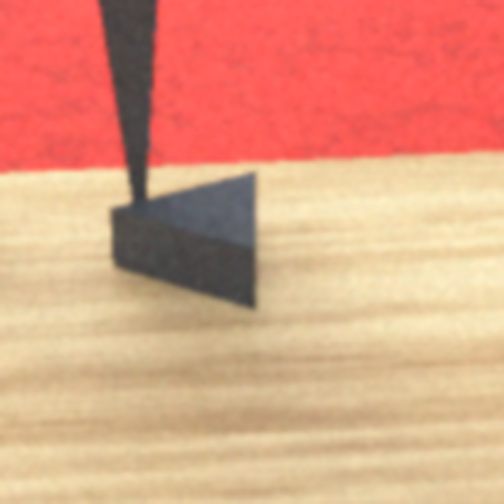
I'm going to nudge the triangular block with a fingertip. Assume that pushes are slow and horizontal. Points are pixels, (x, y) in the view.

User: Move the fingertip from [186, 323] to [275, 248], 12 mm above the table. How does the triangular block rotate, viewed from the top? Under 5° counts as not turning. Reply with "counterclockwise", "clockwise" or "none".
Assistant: counterclockwise
